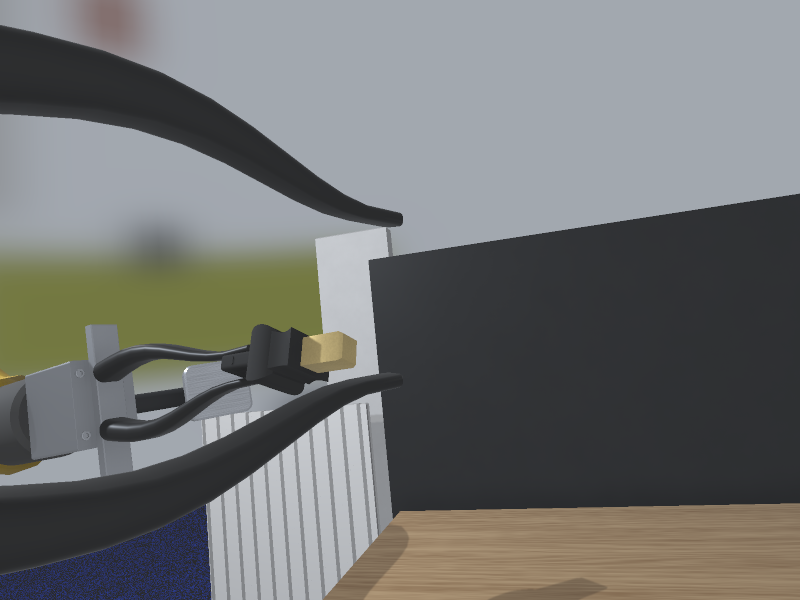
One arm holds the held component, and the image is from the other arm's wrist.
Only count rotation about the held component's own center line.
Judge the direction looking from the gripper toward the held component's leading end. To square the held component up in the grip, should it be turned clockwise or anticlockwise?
clockwise

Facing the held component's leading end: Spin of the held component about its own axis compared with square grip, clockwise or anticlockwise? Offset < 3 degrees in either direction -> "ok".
clockwise
